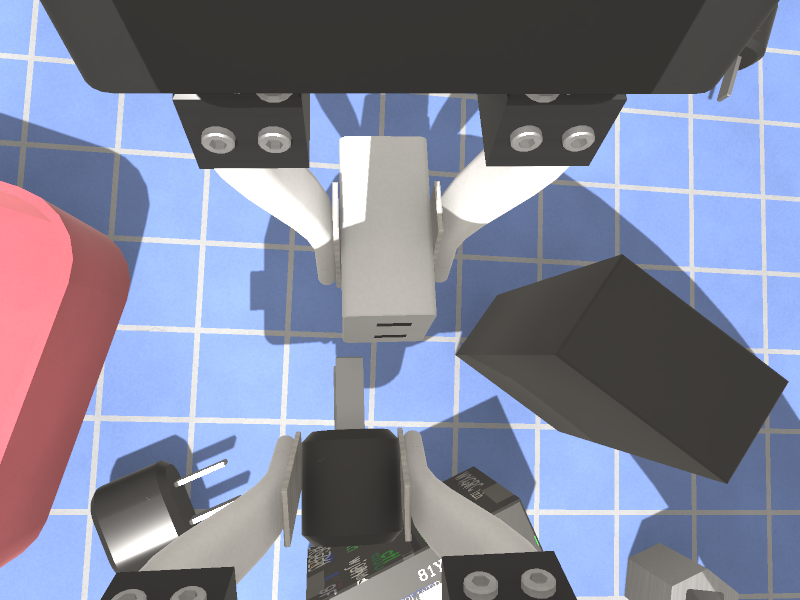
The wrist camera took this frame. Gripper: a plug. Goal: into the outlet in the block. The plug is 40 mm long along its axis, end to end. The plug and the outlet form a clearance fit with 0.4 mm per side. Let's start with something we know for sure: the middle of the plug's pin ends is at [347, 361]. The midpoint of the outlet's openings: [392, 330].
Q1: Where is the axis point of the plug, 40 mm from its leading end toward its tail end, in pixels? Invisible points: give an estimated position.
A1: [351, 537]
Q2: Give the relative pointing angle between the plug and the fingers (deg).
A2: 63°
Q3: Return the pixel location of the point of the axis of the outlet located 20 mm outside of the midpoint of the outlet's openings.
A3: [395, 417]
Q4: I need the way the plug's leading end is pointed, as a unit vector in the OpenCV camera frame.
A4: [-0.04, -0.97, 0.26]
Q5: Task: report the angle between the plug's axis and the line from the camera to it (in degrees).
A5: 80°
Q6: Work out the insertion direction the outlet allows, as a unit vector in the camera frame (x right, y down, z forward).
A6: [-0.04, -0.97, 0.26]
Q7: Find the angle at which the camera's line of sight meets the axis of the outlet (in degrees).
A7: 78°
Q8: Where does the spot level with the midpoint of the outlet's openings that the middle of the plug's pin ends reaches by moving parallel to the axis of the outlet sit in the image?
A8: [347, 338]
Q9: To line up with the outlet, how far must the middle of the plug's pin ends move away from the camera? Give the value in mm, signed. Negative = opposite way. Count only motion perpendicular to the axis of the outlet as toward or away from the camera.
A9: -7.0
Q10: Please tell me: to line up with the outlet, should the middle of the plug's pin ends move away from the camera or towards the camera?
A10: Towards
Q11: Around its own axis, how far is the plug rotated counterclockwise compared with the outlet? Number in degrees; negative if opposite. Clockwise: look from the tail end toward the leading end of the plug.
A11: -3
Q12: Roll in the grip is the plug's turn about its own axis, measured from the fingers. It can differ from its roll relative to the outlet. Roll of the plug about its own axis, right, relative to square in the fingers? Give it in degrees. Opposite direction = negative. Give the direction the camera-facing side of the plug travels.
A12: 5
